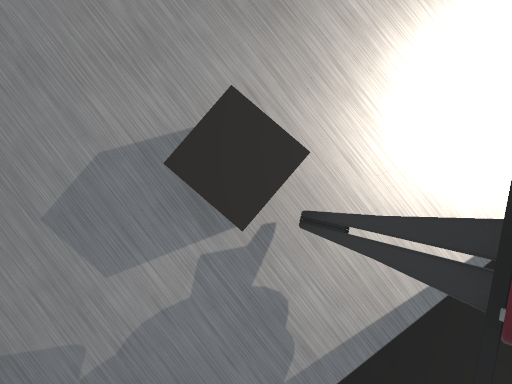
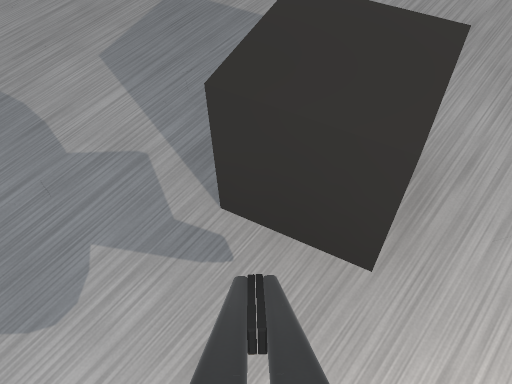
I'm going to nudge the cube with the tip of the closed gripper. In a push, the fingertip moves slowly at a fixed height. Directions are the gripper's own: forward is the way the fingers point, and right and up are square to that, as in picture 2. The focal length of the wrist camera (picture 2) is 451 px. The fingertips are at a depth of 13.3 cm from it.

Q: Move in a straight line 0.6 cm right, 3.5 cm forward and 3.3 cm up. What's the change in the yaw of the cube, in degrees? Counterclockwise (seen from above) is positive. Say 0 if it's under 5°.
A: -21

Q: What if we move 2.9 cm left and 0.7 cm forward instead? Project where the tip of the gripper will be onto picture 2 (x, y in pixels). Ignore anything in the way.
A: [162, 278]

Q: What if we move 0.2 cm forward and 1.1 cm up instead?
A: [254, 245]

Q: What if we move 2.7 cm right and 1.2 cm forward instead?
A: [338, 266]
